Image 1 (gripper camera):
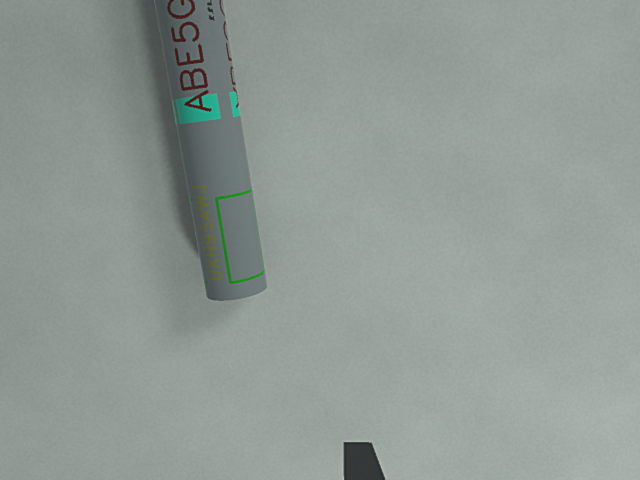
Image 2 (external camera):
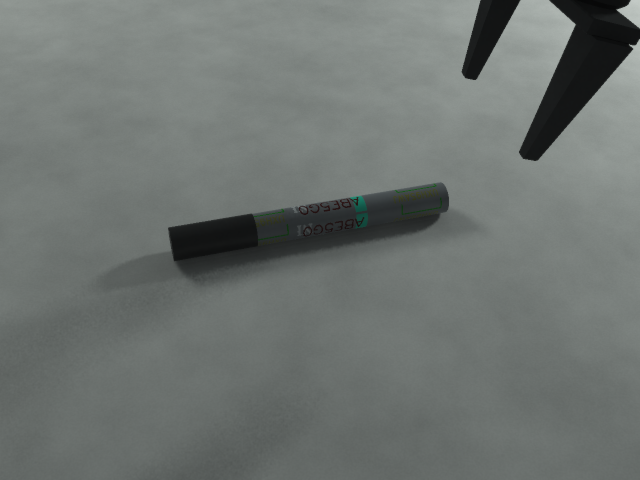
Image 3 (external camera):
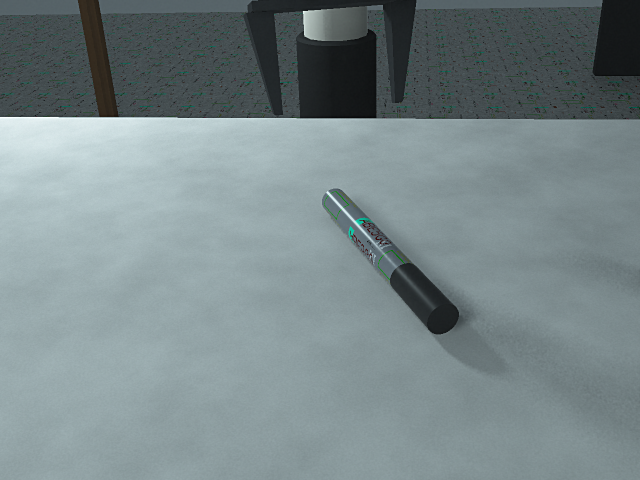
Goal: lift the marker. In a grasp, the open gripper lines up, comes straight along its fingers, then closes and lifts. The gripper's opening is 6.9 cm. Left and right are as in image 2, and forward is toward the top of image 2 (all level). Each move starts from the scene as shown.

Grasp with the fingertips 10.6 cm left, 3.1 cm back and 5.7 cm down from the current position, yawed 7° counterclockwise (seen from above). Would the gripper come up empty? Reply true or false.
false

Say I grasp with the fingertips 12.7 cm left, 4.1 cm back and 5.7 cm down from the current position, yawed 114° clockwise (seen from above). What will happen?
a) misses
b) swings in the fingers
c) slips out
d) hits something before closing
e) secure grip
c

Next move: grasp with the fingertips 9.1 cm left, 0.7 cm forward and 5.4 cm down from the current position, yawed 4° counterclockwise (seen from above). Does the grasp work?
Yes

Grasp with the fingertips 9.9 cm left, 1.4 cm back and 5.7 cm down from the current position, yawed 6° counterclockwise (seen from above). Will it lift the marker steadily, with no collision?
Yes.

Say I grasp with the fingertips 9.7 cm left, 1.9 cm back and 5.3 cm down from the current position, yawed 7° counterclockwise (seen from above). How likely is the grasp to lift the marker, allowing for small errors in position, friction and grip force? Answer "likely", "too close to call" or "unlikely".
likely

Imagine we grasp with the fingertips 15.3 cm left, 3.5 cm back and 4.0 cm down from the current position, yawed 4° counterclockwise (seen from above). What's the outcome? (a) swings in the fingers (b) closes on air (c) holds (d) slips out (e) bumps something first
b
